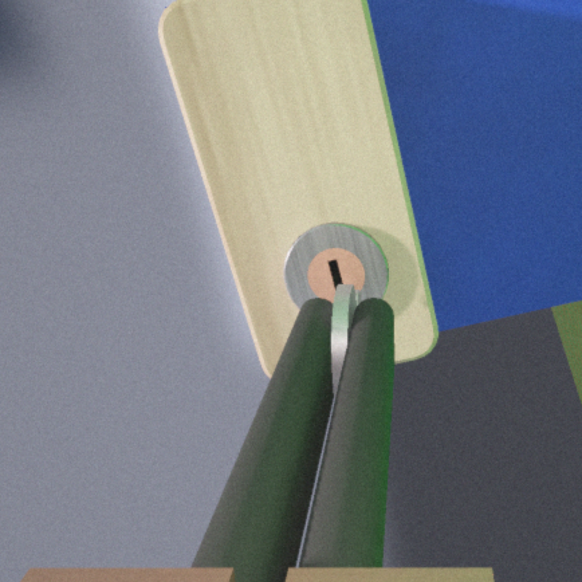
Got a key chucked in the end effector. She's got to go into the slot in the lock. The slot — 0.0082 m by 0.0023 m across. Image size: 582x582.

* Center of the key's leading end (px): (357, 294)
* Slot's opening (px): (336, 276)
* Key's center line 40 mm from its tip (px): (341, 364)
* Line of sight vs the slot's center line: 16°
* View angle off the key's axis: 20°
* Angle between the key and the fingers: 0°
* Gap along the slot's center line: 3 mm
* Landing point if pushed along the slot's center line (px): (357, 291)
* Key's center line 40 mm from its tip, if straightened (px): (351, 356)
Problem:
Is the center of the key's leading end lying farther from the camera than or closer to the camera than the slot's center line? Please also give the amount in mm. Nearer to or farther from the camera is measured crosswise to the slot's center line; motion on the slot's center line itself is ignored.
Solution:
Farther, 3 mm
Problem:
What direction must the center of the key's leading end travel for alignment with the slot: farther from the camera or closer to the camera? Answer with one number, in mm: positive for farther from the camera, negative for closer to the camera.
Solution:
-3
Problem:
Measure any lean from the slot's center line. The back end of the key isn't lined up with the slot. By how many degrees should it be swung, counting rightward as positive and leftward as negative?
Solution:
+2°
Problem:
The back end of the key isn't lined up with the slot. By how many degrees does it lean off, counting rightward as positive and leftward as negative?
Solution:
-2°
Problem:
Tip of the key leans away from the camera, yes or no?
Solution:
No
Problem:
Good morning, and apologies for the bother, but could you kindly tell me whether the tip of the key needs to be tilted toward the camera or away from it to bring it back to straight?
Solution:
Away
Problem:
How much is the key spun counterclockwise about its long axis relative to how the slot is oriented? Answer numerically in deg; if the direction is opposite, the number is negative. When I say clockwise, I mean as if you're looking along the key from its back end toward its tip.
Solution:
-12
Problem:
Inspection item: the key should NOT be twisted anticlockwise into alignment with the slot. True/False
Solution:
False
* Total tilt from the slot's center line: 4°
